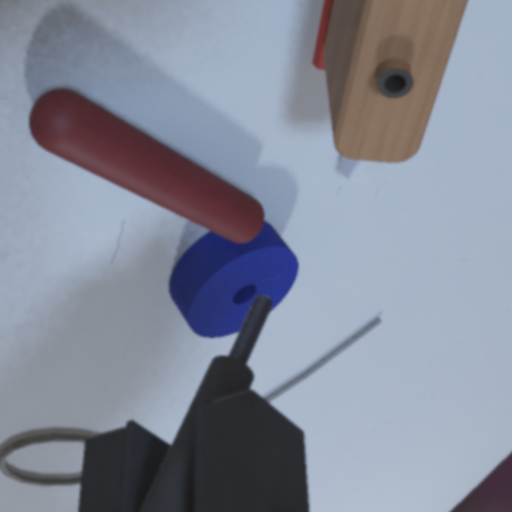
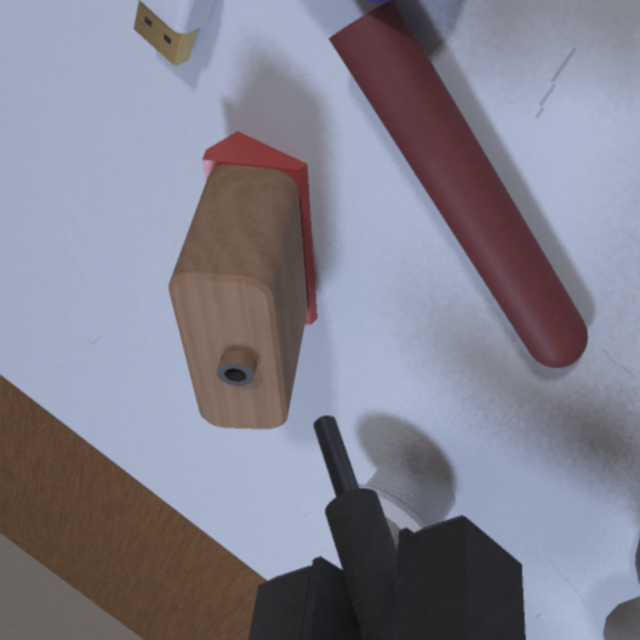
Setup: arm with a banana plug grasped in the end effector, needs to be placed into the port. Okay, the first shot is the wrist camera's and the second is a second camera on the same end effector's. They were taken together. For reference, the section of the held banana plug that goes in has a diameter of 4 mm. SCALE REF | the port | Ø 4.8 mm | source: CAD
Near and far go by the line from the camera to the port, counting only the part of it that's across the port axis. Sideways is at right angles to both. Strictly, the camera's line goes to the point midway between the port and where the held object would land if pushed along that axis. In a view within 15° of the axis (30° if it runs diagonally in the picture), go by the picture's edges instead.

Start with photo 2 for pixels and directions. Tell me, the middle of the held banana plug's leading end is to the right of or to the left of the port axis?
Right
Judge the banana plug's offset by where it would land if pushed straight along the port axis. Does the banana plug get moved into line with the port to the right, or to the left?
left
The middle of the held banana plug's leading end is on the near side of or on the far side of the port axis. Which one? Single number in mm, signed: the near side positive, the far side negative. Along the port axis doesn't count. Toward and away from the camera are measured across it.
35
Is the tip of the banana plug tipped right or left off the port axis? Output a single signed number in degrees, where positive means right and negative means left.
-20
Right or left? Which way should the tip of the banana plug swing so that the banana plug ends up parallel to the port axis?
Right
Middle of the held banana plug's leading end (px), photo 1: (264, 299)
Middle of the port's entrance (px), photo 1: (395, 83)
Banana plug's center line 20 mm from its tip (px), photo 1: (228, 378)
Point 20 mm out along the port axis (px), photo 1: (409, 144)
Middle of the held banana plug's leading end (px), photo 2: (323, 420)
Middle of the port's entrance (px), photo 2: (235, 374)
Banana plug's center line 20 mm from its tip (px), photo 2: (355, 514)
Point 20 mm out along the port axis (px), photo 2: (217, 447)
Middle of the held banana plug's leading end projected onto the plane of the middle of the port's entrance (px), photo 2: (344, 284)
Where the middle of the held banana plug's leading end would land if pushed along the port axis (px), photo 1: (263, 180)
